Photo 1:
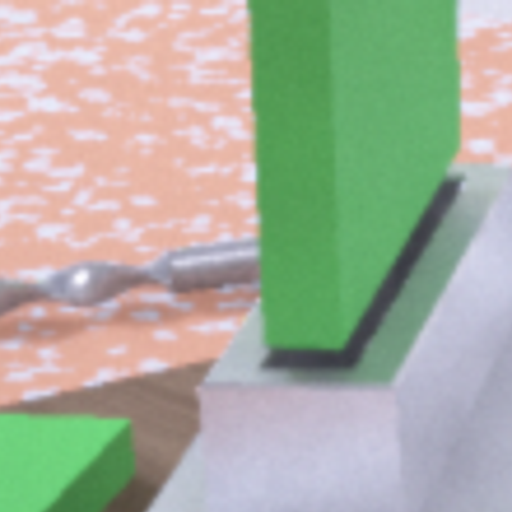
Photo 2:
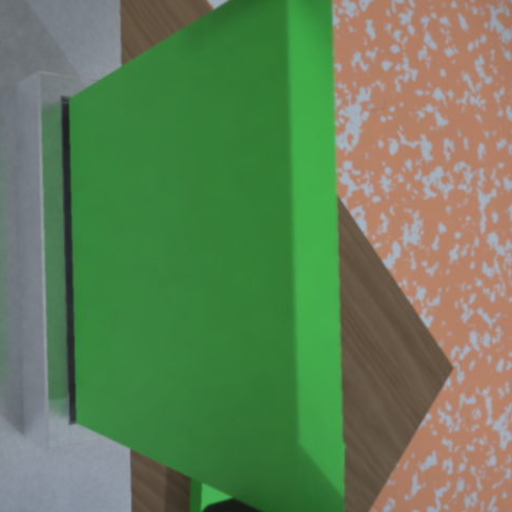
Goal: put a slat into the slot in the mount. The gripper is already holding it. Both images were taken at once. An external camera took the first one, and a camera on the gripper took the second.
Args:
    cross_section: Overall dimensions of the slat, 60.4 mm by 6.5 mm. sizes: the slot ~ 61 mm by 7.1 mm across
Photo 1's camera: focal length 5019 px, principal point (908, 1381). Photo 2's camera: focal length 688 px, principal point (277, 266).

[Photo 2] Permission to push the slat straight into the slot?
Yes. It's lined up and straight, so push it straight in.
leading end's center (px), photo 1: (368, 242)
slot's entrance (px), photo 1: (370, 265)
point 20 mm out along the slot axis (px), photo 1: (355, 35)
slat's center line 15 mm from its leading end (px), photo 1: (362, 70)
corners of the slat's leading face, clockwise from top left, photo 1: (391, 146), (461, 148), (342, 351), (263, 347)
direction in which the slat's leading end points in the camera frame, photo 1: [-0.02, 0.87, 0.49]
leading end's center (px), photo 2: (89, 260)
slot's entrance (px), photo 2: (84, 260)
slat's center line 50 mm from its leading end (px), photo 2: (230, 251)
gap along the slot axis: 2.1 mm
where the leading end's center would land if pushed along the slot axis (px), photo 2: (85, 260)
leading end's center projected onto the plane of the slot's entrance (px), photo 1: (370, 265)
